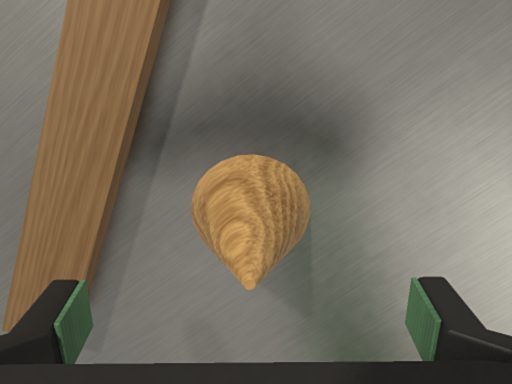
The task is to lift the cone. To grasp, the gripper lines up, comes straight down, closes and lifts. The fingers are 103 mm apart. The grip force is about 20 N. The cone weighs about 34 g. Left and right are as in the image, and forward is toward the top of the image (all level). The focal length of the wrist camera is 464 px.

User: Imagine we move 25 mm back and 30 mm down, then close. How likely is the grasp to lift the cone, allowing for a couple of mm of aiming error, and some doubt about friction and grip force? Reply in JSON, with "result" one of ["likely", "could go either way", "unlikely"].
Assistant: {"result": "unlikely"}

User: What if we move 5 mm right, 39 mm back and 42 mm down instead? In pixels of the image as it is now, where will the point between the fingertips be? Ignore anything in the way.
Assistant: [261, 317]

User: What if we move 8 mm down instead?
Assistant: [249, 288]

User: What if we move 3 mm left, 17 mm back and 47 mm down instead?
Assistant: [242, 270]

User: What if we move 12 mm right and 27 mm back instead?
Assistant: [285, 366]

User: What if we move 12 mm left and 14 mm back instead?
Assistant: [213, 337]

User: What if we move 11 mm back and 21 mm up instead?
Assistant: [248, 376]

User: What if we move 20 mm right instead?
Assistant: [310, 301]
